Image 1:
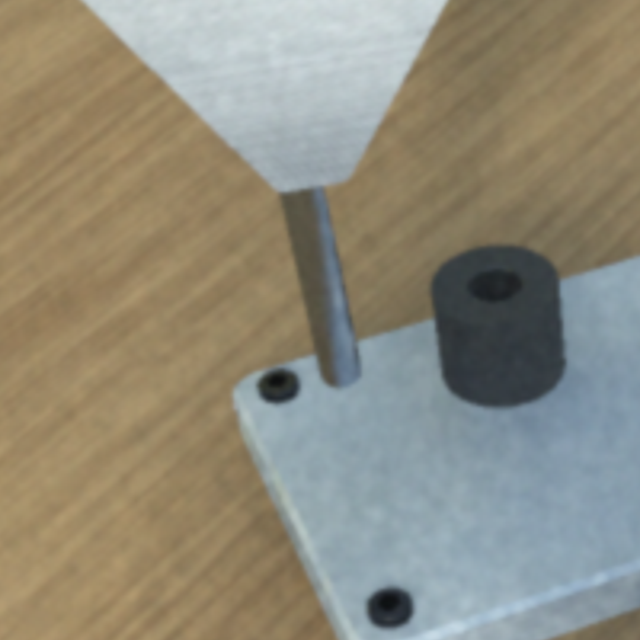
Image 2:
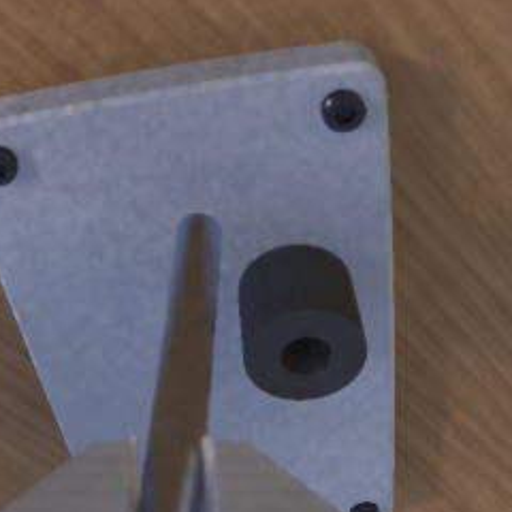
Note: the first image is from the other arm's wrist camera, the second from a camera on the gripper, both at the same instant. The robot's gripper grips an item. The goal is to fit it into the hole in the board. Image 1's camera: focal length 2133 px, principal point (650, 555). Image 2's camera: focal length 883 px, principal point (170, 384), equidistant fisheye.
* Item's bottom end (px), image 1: (341, 373)
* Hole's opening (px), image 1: (494, 284)
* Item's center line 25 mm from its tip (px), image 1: (305, 207)
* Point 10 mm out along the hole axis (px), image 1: (487, 216)
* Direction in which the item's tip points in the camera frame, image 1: [0.04, 0.63, 0.77]
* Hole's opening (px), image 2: (305, 357)
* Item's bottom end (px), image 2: (199, 232)
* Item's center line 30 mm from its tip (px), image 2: (177, 439)
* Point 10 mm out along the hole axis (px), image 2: (314, 416)
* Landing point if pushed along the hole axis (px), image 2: (199, 221)
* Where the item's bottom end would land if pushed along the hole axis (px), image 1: (343, 386)
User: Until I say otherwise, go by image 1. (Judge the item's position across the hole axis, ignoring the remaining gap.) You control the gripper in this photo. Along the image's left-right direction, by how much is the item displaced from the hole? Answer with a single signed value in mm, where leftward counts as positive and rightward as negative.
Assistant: +19 mm
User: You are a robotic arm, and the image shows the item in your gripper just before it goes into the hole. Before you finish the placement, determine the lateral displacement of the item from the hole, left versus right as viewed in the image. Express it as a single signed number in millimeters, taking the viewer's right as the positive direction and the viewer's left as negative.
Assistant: -19 mm
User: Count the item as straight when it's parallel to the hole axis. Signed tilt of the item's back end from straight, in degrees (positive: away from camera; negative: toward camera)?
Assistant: -5°
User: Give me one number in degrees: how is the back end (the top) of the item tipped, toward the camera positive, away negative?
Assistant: +5°
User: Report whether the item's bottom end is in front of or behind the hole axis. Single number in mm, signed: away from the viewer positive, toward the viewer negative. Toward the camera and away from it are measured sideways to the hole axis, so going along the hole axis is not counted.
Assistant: -15
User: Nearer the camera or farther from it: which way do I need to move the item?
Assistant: Farther from it.
